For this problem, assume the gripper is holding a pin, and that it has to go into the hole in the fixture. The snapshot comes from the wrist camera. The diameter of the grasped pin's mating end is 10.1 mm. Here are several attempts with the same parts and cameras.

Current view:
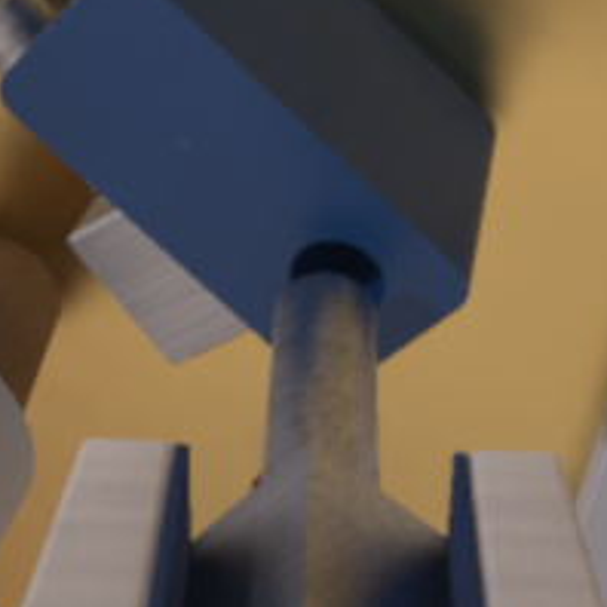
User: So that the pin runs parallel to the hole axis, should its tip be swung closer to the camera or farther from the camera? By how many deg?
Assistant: 4° closer
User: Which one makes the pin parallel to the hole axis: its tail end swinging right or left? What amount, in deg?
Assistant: 11° left
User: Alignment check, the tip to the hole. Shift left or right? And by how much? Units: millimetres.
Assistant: 0.1 mm right

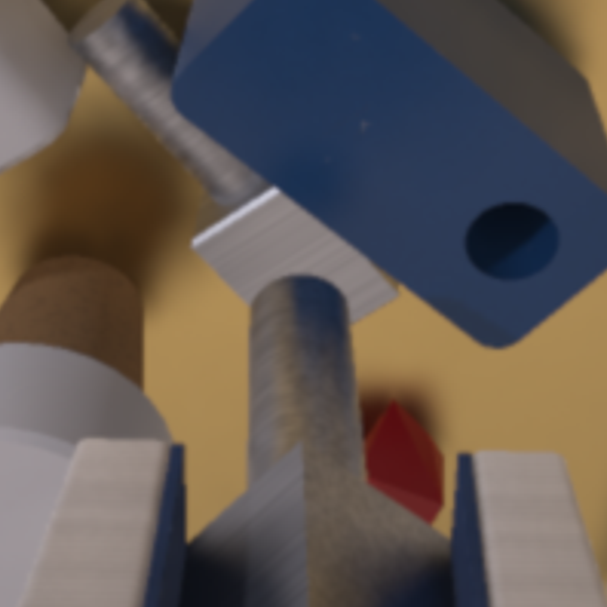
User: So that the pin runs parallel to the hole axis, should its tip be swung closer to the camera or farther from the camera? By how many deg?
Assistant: 1° closer
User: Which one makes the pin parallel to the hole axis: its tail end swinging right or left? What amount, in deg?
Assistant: 4° left
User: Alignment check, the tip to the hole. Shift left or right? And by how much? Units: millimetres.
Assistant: 22.5 mm right

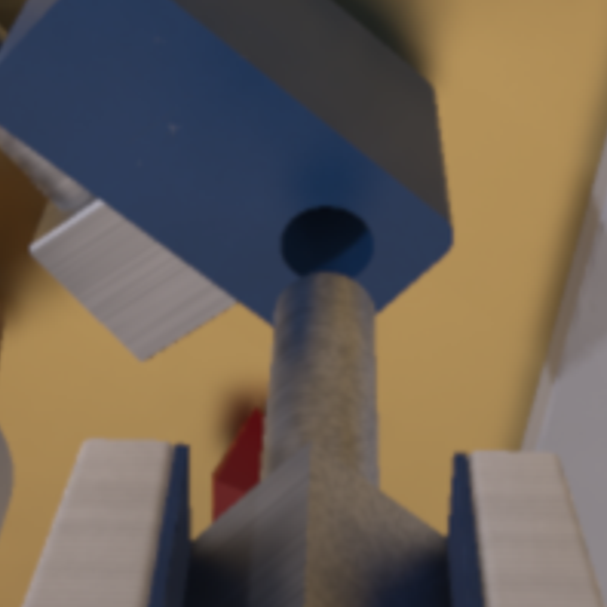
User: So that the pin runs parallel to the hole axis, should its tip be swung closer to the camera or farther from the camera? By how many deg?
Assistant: 0°
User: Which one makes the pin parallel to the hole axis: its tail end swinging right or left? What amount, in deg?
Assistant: 0°
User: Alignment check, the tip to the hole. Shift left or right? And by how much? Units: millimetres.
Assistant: 0.0 mm

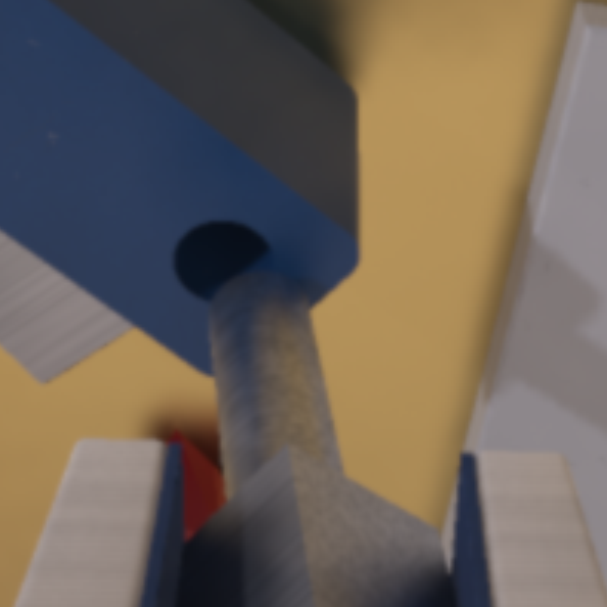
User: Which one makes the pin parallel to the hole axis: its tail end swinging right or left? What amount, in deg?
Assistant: 10° left
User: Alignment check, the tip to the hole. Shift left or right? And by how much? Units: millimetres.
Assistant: 4.1 mm left

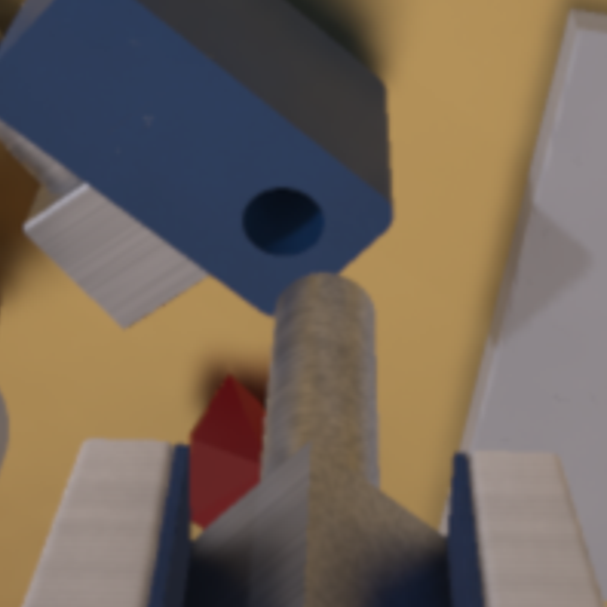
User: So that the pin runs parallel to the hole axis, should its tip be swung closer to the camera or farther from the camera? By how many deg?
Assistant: 0°
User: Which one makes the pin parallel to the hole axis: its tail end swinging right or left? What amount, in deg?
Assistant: 0°
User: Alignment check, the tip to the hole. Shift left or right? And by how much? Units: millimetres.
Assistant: 5.2 mm left

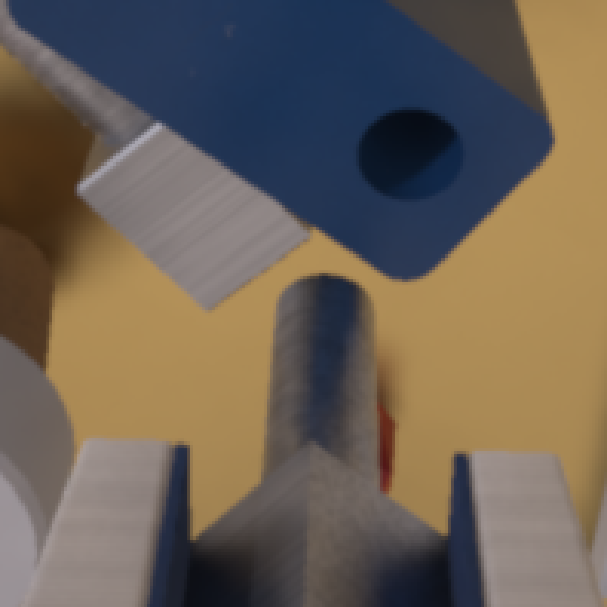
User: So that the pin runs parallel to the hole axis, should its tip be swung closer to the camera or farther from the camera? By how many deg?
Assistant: 0°
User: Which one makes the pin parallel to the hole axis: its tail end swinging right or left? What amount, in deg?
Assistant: 0°
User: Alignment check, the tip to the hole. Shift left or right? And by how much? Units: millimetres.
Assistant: 8.7 mm right

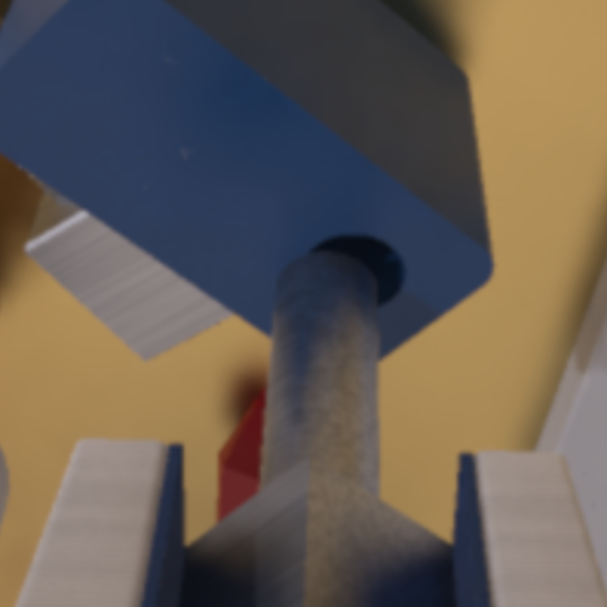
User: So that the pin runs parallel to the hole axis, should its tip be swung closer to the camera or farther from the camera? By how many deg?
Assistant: 0°
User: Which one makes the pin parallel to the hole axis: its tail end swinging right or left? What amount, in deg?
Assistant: 0°
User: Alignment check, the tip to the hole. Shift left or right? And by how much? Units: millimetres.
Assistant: 2.6 mm right

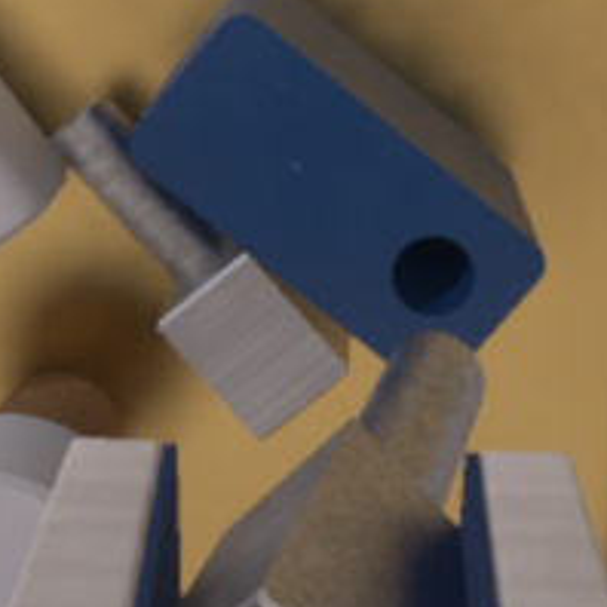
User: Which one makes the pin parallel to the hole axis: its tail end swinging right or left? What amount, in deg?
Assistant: 16° right
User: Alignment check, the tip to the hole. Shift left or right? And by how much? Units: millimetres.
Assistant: 1.2 mm right
